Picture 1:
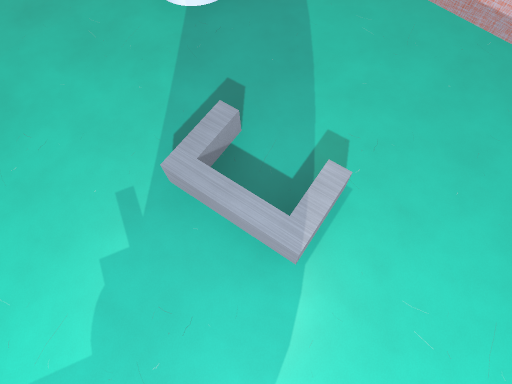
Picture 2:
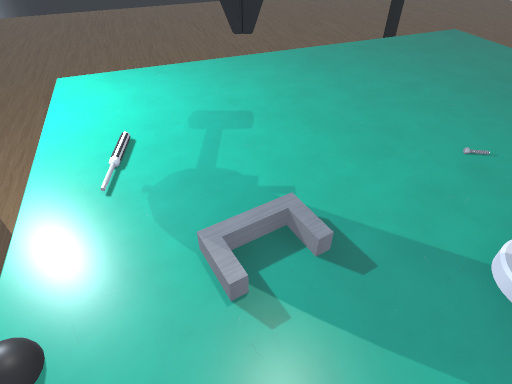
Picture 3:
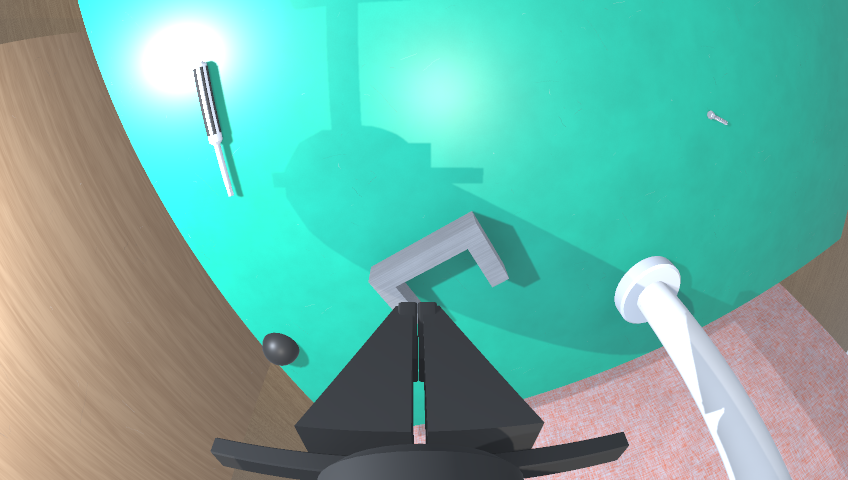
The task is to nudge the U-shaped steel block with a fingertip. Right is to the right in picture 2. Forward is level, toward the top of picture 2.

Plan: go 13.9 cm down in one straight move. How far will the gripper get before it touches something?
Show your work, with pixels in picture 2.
Path of the gripper's tip: [243, 31] to [247, 160]
Height above the table: 18.2 cm to 4.3 cm
Nothing is in the way.
Answer: All the way
